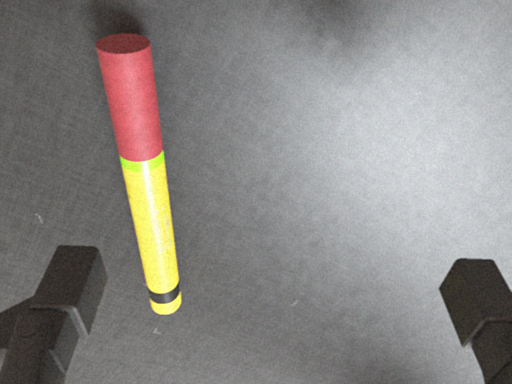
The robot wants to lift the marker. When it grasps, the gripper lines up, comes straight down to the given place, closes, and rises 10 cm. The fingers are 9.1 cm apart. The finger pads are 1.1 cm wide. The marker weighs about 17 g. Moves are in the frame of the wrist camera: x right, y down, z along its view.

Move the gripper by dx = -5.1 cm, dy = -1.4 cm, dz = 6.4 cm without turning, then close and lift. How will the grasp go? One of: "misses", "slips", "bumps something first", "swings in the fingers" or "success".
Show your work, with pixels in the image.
Open fingertips: [39, 203] and [255, 211]
Their height above the table: 0.8 cm
Way in: clear.
The fingers overlap it by 0.8 cm from their tips.
Width at the pads: 1.5 cm
Once gripped, the pads press on it about 5° from head-on.
Weight: about 17 g
Center of mass: [150, 206], 0.1 cm horizontally from the middle of where it's gripped
The pads can hold that.
Answer: success
